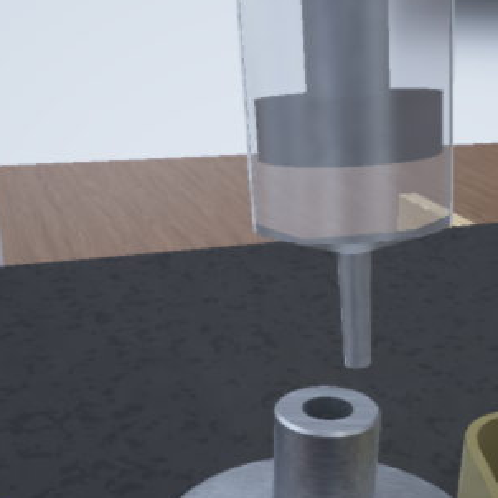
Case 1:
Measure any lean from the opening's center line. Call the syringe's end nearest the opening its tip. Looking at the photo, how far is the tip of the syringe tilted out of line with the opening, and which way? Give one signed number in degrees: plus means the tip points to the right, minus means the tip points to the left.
5°
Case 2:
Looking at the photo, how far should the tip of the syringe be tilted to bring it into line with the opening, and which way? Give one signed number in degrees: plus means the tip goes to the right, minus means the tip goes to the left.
-5°
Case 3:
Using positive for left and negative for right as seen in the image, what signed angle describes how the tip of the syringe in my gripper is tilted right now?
-5°
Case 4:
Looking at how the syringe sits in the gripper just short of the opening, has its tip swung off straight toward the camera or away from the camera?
Its tip has swung 5° toward the camera.
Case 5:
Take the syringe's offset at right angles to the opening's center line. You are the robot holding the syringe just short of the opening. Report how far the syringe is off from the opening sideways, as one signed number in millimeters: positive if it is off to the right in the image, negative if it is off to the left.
+3.3 mm
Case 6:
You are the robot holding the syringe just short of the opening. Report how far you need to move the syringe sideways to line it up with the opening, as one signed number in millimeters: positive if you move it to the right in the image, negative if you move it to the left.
-3.3 mm
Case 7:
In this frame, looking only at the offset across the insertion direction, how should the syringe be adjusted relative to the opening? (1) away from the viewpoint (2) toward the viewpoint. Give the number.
1
